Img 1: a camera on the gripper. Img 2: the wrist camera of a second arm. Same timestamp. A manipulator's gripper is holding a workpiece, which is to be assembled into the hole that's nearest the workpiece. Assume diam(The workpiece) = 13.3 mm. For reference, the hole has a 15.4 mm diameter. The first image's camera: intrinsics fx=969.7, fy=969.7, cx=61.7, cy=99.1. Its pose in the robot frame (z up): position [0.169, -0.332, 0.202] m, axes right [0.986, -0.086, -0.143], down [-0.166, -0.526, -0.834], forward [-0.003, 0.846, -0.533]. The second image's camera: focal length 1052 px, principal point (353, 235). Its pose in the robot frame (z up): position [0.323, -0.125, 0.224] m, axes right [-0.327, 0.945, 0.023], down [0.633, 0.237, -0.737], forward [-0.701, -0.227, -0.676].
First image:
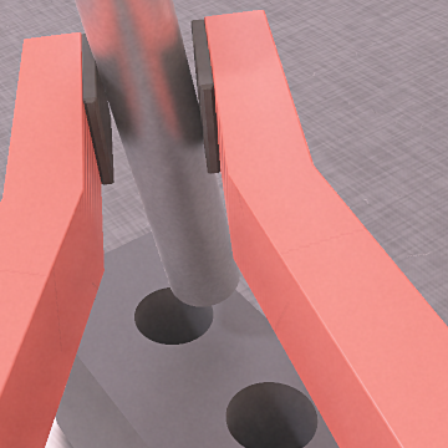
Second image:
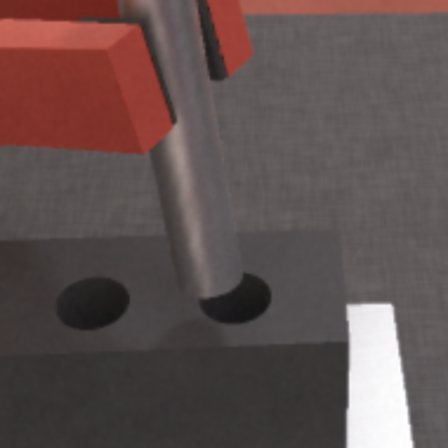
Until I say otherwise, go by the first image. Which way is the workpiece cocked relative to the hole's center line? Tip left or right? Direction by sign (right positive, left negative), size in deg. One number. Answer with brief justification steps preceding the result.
Tip at (204, 276)
50 mm back along its center line: (148, 86)
If it were straight, that would be at (184, 45)
The difference has a component of 38.9 px left
At about 6.43 px/mm, that's 38.9 / 6.43 = 6.0 mm
Its top leans asin(6.0 / 50) = 7° that way, so its tip points right
=> 7
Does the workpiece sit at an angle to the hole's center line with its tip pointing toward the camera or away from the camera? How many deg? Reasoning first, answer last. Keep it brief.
Tip at (204, 276)
50 mm back along its center line: (148, 86)
If it were straight, that would be at (184, 45)
The difference has a component of 29.9 px toward the camera
At about 3.3 px/mm, that's 29.9 / 3.3 = 9.1 mm
Its top leans asin(9.1 / 50) = 10° that way, so its tip points away from the camera
=> Away, 10 degrees
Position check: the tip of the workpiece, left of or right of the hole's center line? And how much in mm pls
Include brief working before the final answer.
Tip at (204, 276), hole at (173, 314)
Gap along the axis ≈ 10.7 mm
Pushed straight in, it lands at (207, 317)
Its miss has a component of 33.7 px right
Scale that way ≈ 5.19 px/mm
Offset = 33.7 / 5.19 = 6.5 mm
=> Right, 6.5 mm
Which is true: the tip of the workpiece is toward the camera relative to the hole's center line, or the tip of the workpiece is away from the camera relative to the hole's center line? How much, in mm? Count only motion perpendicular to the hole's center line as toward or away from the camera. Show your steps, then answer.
The first image: tip at (204, 276), hole at (173, 314)
The second image: tip at (210, 278), hole at (235, 297)
Let g be the gap along the axis, d the offset away from the first image's camera, and s the offset to the right in the first image
s ≈ 6.5 mm
In the first image it looks 6.5 mm out along the axis: 0.7 g + 0.71 d - 0.02 s = 6.5
In the second image it looks 4.1 mm out along the axis: 0.7 g - 0.4 d - 0.59 s = 4.1
Solving: g = 10.7 mm, d = -1.2 mm
=> Toward, 1.2 mm
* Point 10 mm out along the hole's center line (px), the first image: (169, 277)
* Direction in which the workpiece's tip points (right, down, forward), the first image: [0.27, 0.70, 0.66]
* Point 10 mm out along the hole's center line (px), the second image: (232, 263)
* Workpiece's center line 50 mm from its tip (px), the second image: (165, 44)
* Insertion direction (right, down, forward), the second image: [-0.02, 0.74, 0.68]
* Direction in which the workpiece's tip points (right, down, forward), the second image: [0.09, 0.85, 0.52]
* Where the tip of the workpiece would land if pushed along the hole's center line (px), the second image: (213, 315)
